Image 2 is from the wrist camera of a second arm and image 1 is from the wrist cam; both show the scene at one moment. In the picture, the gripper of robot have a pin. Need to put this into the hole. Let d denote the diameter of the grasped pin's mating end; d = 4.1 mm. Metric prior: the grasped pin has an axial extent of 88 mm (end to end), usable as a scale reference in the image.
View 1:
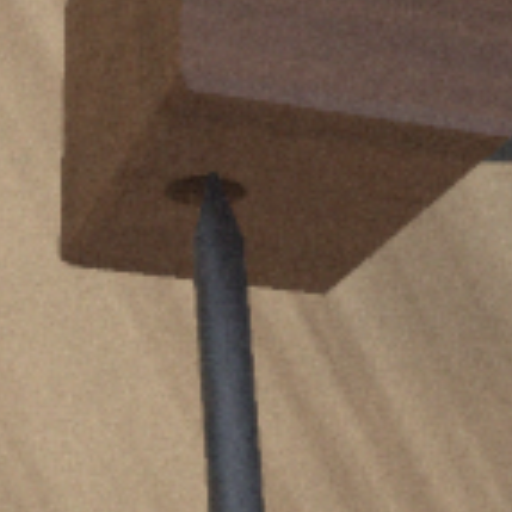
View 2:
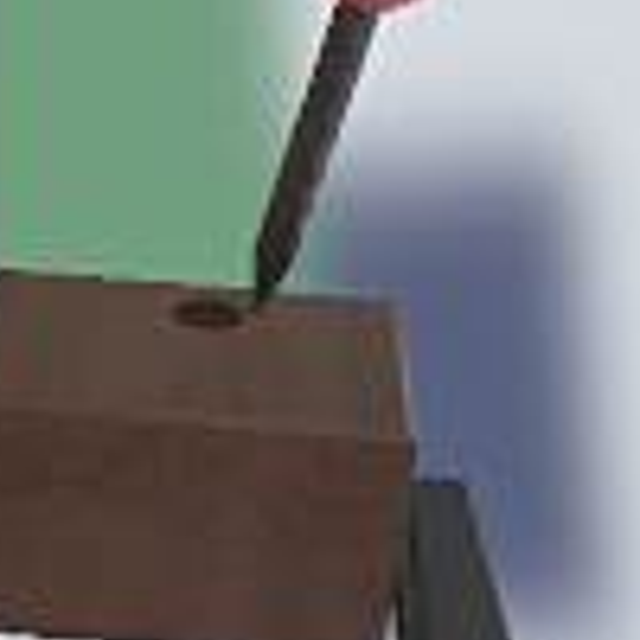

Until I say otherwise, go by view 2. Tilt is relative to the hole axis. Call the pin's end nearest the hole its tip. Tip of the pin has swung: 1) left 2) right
1

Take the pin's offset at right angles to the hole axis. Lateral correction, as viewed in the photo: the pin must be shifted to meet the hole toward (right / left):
Left

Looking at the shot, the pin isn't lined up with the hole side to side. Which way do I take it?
Left
